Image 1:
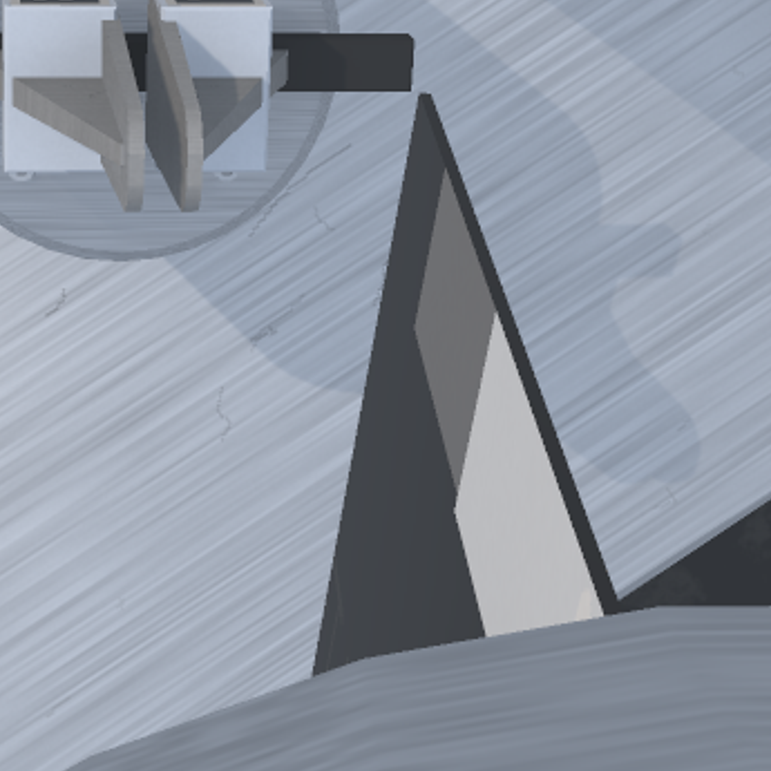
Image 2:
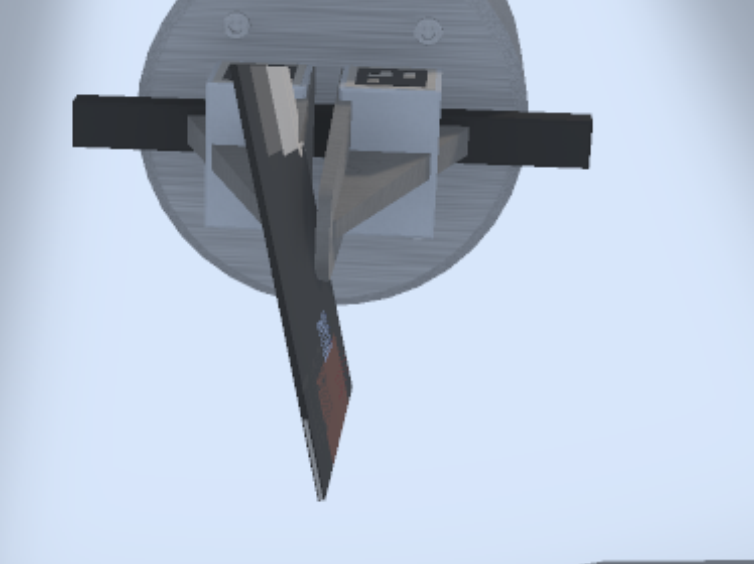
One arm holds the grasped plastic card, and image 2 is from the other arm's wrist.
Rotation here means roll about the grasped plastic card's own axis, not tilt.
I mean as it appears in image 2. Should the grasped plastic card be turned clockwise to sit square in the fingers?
yes
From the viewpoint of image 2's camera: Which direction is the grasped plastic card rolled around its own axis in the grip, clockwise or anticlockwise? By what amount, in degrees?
14° anticlockwise
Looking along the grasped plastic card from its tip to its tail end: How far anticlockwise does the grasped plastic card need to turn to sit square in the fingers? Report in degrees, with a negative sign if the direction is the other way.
-14
